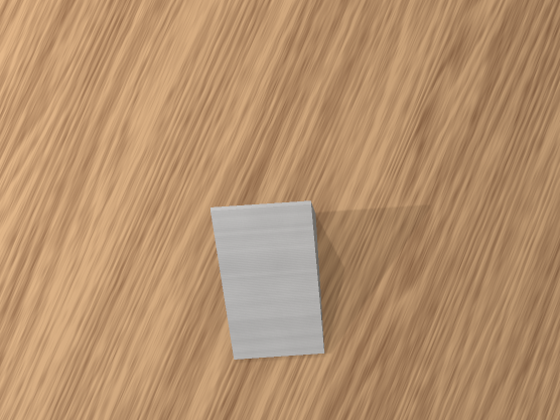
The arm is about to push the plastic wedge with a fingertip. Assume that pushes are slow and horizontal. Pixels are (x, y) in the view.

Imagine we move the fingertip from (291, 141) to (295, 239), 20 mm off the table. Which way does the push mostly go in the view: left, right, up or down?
down

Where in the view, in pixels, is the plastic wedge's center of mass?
(271, 263)

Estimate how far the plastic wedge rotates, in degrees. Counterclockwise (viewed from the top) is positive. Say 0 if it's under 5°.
-20
